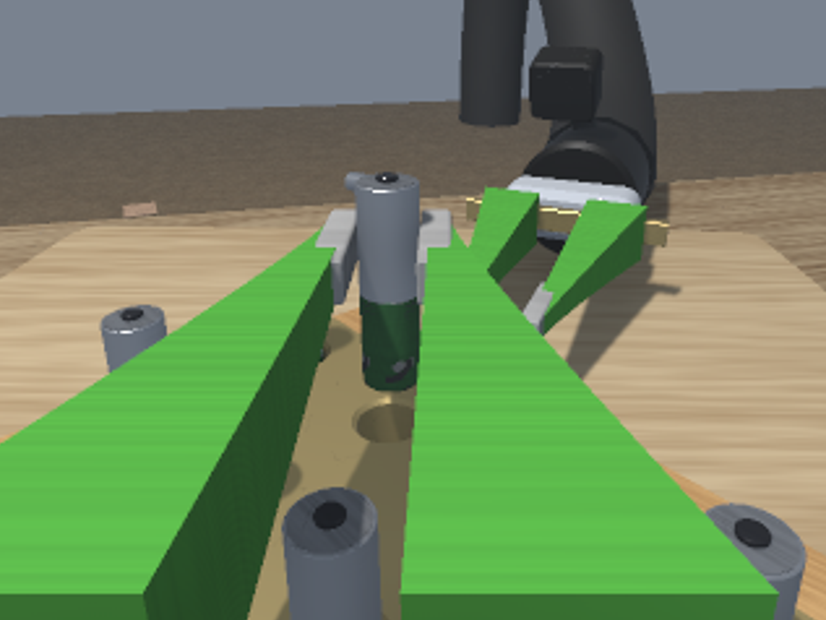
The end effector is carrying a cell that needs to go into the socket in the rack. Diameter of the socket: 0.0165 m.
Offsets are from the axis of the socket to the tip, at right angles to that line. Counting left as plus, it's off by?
-1.1 mm
